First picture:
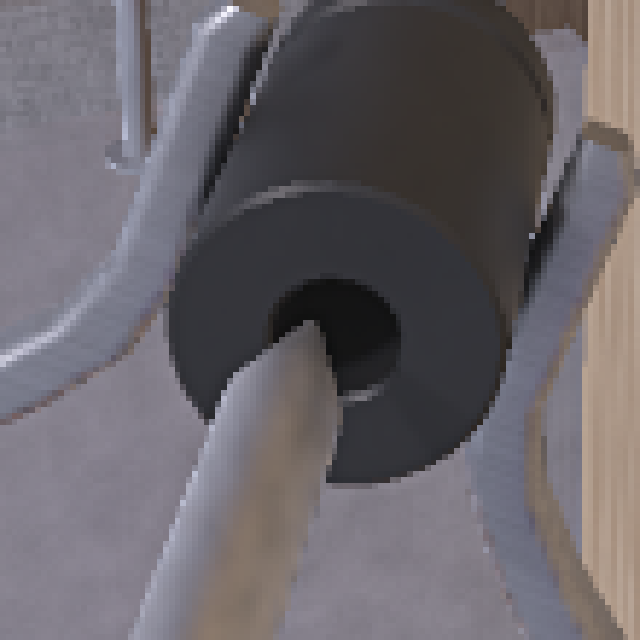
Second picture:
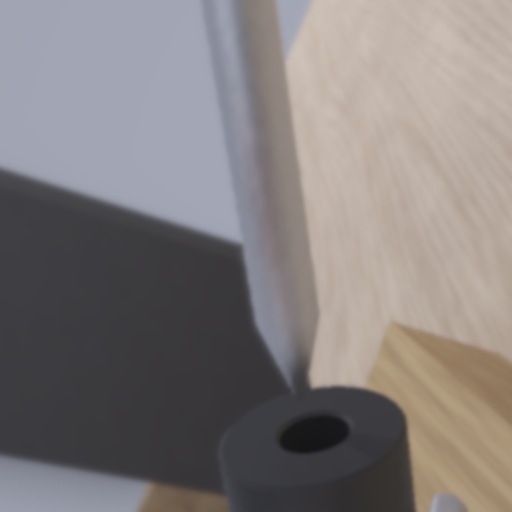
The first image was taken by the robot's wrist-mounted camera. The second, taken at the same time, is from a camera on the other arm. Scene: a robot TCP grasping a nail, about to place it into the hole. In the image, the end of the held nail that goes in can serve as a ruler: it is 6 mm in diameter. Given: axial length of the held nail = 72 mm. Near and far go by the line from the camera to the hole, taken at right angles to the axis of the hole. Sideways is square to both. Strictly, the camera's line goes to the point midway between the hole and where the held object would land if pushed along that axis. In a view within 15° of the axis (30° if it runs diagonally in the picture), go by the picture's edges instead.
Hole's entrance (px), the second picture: (314, 431)
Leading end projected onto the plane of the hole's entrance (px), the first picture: (319, 303)
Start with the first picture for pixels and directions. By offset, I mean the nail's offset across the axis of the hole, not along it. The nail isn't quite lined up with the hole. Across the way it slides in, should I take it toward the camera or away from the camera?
away
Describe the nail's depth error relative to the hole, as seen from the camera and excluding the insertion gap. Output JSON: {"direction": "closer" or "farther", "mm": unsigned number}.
{"direction": "closer", "mm": 1.8}
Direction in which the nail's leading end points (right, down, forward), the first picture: [0.02, -0.43, 0.90]
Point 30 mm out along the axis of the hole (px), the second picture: (269, 137)
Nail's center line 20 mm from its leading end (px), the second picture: (271, 208)
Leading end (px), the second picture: (300, 397)
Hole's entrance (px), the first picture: (335, 341)
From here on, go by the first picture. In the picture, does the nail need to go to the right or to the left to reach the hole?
It needs to go to the right.
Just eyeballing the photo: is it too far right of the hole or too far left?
It's too far left.
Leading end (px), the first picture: (310, 328)
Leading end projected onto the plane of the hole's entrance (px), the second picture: (304, 421)
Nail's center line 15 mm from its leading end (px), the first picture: (260, 475)
